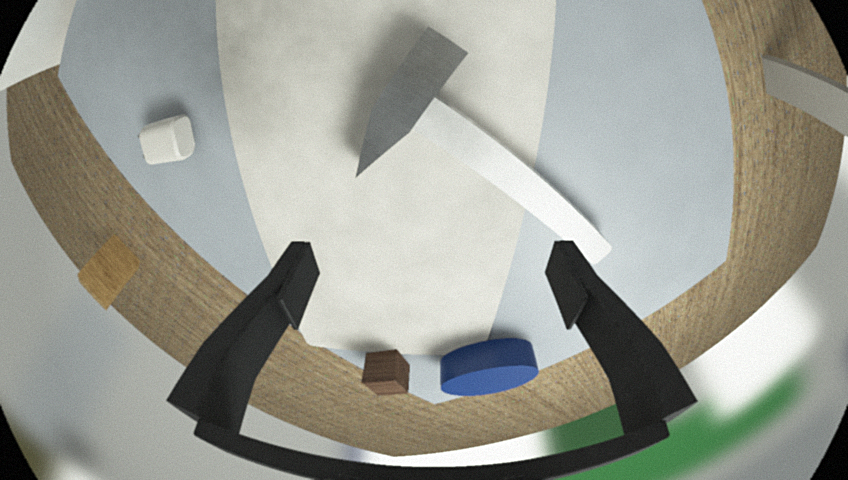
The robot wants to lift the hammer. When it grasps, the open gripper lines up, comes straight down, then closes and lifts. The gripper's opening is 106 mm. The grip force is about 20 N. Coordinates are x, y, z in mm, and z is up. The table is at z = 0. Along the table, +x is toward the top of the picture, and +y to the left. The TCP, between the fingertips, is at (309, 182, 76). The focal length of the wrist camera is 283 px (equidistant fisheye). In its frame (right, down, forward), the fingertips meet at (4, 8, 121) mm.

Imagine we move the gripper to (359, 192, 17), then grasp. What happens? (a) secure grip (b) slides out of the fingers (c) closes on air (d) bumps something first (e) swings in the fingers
a
